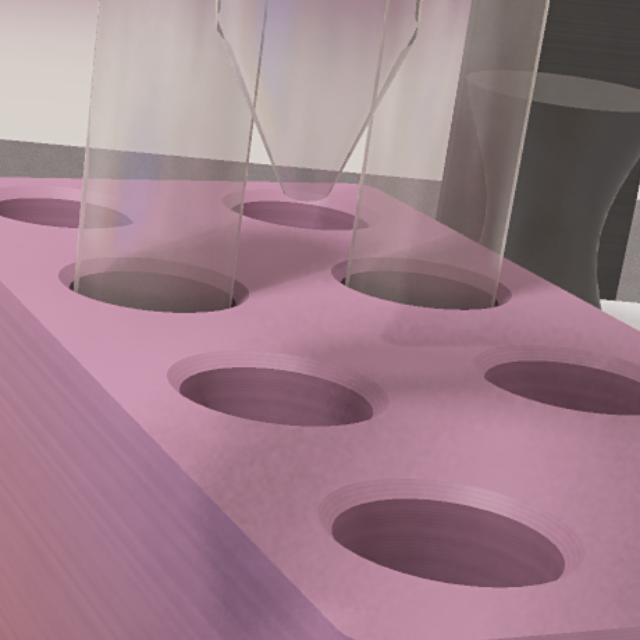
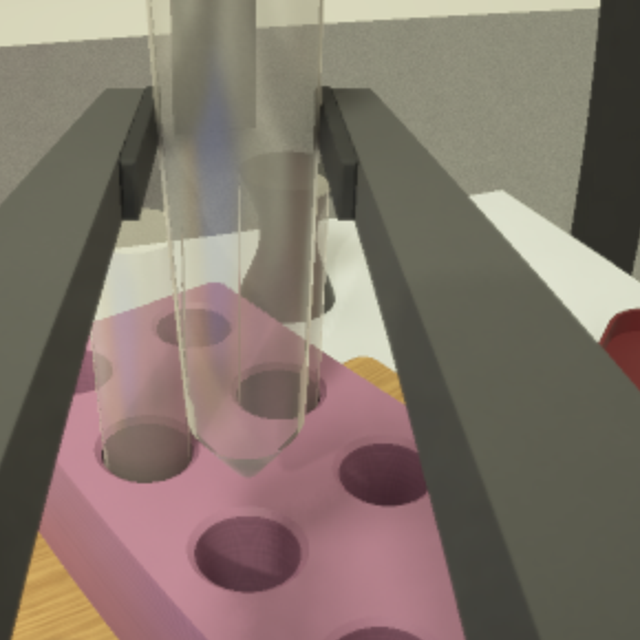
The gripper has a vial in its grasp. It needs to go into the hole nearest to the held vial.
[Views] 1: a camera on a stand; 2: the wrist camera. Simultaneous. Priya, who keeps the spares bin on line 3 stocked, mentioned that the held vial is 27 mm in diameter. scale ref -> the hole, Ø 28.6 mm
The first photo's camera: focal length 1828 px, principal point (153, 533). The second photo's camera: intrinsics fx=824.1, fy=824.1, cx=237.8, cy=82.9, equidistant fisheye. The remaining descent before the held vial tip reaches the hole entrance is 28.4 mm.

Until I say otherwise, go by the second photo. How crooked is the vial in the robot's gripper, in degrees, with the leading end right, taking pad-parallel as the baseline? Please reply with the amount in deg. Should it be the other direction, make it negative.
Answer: 1
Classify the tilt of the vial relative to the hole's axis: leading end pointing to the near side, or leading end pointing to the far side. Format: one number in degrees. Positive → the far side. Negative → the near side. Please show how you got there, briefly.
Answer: Leading end at (247, 466)
50 mm back along its center line: (244, 338)
If it were straight, that would be at (249, 299)
The difference has a component of 32.0 px to the near side
At about 2.5 px/mm, that's 32.0 / 2.5 = 12.8 mm
Its back end leans asin(12.8 / 50) = 15° that way, so its leading end points to the far side
=> 15
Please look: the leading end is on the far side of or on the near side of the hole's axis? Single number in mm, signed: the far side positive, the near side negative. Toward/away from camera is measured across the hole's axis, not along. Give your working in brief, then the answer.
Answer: The second photo: leading end at (247, 466), hole at (248, 547)
The first photo: leading end at (306, 190), hole at (277, 386)
Let g be the gap along the axis, d the offset away from the second photo's camera, and s the offset to the right in the second photo
s ≈ -0.3 mm
In the second photo it looks 20.9 mm out along the axis: 0.66 g + 0.75 d = 20.9
In the first photo it looks 27.9 mm out along the axis: 0.95 g + 0.31 d - 0.06 s = 27.9
Solving: g = 28.4 mm, d = 2.9 mm
=> 2.9
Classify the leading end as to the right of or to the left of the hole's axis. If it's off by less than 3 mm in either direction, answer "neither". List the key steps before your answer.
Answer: Leading end at (247, 466), hole at (248, 547)
Gap along the axis ≈ 28.4 mm
Pushed straight in, it lands at (247, 540)
Its miss has a component of 1.0 px left
Scale that way ≈ 3.75 px/mm
Offset = 1.0 / 3.75 = 0.3 mm
=> neither
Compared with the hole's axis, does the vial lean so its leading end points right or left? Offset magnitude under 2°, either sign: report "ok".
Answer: ok
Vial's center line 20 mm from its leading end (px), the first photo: (314, 55)
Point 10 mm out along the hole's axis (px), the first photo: (286, 320)
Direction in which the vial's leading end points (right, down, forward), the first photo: [-0.01, 0.79, 0.61]
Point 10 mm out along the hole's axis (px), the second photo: (248, 523)
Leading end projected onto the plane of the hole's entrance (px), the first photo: (280, 380)
